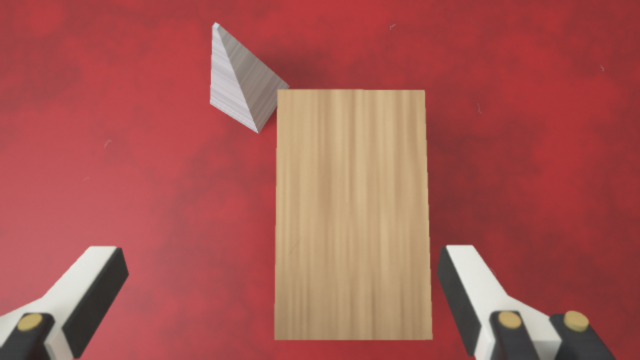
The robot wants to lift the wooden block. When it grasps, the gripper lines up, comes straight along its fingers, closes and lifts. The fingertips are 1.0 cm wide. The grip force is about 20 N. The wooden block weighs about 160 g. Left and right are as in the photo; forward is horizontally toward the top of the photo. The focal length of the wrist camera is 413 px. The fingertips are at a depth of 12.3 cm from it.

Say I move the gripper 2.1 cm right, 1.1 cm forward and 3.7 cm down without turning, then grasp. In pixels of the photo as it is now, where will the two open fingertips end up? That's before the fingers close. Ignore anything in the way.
(225, 224) and (463, 223)

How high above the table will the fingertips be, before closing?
3.8 cm

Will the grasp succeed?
Yes.

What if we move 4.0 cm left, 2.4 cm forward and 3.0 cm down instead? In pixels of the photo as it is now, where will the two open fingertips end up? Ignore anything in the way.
(58, 188) and (306, 188)

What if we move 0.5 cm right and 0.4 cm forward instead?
(143, 246) and (454, 245)

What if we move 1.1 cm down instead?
(141, 258) and (428, 257)

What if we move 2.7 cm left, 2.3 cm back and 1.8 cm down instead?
(65, 327) and (345, 325)

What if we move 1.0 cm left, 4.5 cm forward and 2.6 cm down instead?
(137, 133) and (386, 133)
